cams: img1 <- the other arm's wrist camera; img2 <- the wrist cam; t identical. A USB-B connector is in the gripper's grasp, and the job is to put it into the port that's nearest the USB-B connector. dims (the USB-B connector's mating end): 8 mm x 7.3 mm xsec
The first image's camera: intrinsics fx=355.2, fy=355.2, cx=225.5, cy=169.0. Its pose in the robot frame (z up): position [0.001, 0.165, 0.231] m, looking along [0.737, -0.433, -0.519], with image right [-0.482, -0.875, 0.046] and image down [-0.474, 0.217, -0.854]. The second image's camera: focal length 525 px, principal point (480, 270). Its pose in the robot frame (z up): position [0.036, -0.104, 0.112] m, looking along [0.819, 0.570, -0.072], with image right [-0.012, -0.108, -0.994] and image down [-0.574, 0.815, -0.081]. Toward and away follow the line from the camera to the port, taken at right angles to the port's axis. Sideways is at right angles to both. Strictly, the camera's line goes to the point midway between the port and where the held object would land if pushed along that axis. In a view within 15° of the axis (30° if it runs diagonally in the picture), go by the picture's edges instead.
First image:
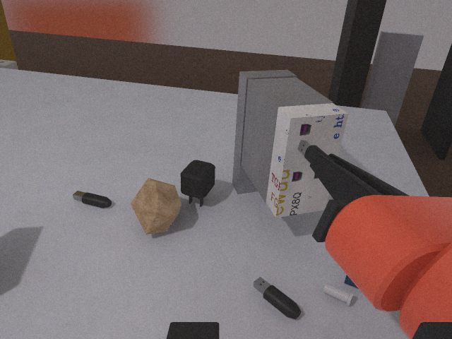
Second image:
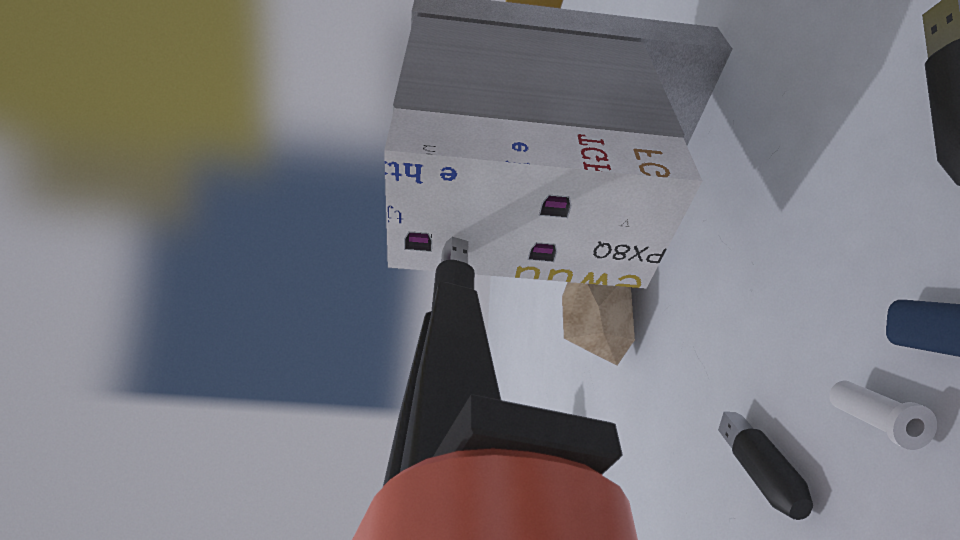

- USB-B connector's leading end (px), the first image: (302, 144)
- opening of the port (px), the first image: (305, 129)
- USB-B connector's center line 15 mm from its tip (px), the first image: (313, 153)
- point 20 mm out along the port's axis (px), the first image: (318, 141)
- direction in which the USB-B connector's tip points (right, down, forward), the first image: [-0.33, -0.50, 0.80]
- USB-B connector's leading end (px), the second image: (456, 246)
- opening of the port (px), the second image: (418, 241)
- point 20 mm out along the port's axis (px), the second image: (412, 287)
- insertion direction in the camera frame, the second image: [0.01, -0.73, 0.68]
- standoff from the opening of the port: 0 mm
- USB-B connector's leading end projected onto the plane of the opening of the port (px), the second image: (456, 245)
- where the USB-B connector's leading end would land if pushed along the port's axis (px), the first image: (302, 144)
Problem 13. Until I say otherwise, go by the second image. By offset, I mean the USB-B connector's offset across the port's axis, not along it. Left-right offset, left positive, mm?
-13 mm
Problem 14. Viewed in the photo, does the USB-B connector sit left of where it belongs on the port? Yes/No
No
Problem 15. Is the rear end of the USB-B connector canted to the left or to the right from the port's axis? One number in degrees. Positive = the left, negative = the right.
0
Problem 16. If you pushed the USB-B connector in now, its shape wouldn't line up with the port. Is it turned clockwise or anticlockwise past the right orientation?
It's turned clockwise past it.
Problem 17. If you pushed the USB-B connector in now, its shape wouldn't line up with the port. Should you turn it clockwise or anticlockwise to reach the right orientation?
Turn it anticlockwise.
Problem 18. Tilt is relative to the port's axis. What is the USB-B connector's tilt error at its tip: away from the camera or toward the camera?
The tip is off by 3° away from the camera.
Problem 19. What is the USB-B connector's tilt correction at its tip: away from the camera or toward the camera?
The tip needs 3° toward the camera.
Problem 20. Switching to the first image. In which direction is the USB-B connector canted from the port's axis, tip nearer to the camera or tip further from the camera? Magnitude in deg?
nearer, 2°
